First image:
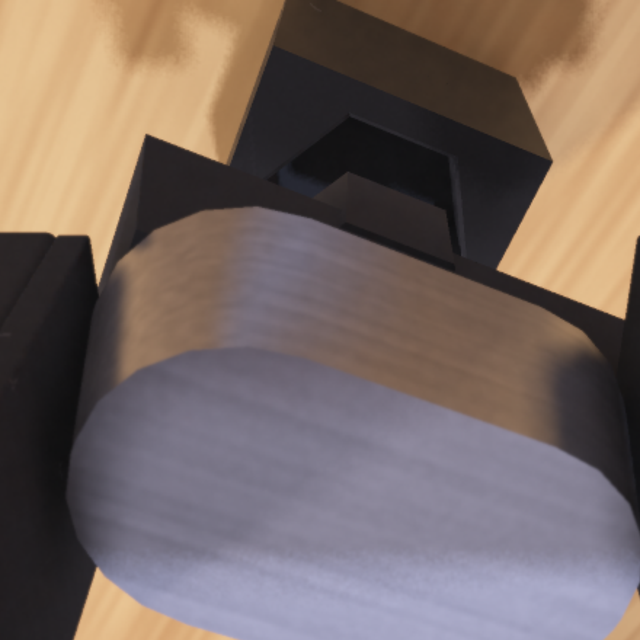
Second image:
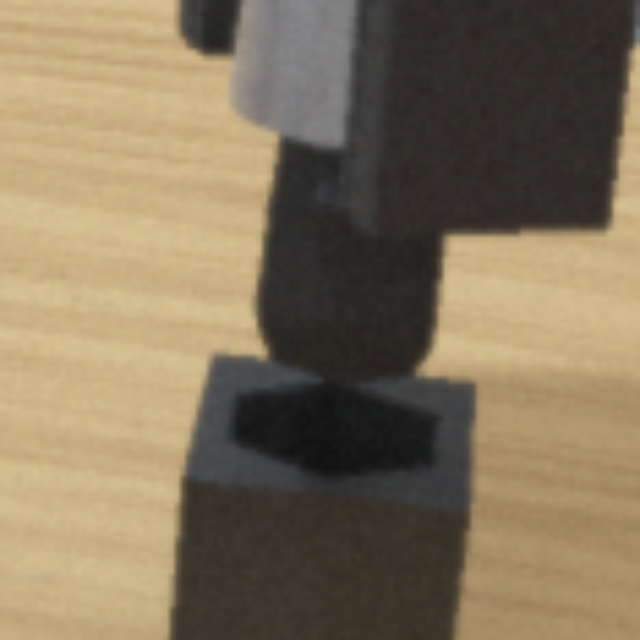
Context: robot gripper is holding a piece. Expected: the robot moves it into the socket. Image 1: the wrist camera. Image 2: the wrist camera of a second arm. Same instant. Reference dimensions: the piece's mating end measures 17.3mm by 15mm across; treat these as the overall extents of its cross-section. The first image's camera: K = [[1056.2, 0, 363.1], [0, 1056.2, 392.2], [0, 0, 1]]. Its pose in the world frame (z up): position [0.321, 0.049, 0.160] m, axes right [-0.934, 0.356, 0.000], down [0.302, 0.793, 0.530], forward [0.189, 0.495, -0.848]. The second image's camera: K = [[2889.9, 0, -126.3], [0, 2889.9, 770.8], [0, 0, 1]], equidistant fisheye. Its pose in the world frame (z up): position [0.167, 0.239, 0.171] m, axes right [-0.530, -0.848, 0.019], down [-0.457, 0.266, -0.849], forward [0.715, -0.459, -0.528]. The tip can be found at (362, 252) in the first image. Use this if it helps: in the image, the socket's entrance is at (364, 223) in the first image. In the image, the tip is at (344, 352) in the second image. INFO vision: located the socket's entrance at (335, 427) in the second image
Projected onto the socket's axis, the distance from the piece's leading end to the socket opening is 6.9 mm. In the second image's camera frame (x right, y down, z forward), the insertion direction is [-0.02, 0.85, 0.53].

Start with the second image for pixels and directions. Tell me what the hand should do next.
It's lined up and straight, so push it straight in.
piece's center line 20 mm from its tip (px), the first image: (361, 367)
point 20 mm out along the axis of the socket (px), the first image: (364, 325)
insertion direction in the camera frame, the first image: [0.00, -0.53, 0.85]
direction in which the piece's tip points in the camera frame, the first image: [0.00, -0.53, 0.85]
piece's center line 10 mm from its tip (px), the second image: (354, 244)
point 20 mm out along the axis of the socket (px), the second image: (356, 211)
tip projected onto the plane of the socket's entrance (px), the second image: (336, 426)
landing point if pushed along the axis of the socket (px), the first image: (362, 221)
